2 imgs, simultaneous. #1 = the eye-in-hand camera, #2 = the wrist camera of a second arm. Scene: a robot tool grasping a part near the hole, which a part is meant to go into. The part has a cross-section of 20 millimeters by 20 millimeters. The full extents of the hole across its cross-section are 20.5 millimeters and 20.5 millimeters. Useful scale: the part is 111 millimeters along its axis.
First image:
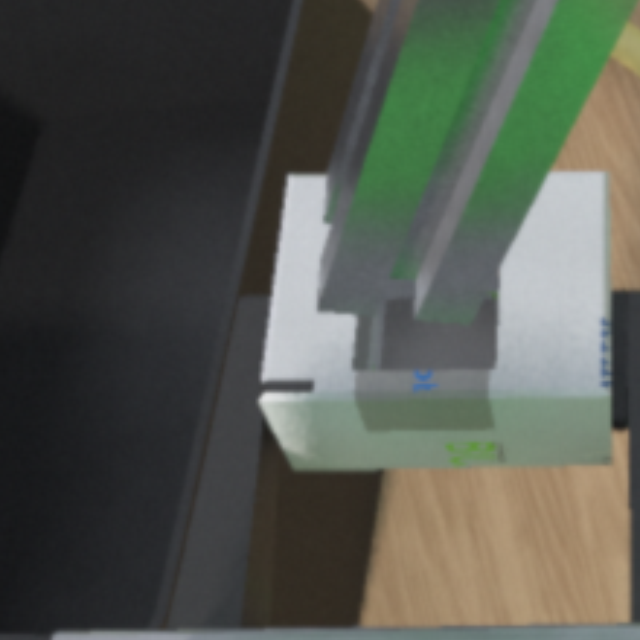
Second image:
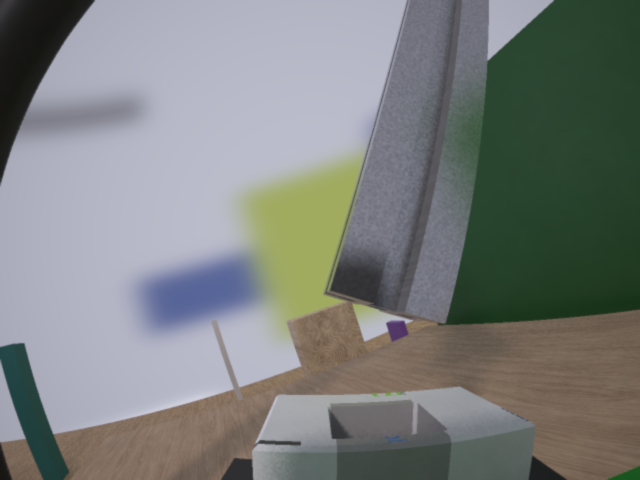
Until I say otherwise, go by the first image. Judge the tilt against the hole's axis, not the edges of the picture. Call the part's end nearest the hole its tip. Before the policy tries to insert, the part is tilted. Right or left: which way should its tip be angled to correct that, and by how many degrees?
Right, 16 degrees
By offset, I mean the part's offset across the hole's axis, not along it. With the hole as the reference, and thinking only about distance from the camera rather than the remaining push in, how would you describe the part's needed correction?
Further from the camera
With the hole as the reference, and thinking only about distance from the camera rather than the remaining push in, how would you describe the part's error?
Closer to the camera than the target
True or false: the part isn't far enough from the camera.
True
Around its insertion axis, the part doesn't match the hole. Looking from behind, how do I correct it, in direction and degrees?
Clockwise by 2°
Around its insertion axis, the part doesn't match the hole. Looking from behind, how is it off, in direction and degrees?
Counter-clockwise by 2°
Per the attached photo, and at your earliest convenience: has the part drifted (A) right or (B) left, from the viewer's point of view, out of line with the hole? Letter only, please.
B
